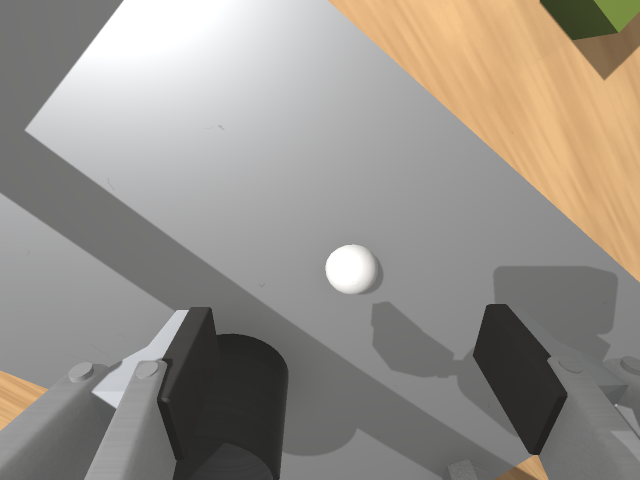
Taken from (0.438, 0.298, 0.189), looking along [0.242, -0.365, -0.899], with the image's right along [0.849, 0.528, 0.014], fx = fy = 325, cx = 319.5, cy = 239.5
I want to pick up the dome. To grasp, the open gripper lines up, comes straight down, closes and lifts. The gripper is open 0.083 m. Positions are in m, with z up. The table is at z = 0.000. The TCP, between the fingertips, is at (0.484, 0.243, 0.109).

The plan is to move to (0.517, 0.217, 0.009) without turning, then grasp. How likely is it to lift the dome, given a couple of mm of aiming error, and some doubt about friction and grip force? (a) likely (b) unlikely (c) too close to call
c
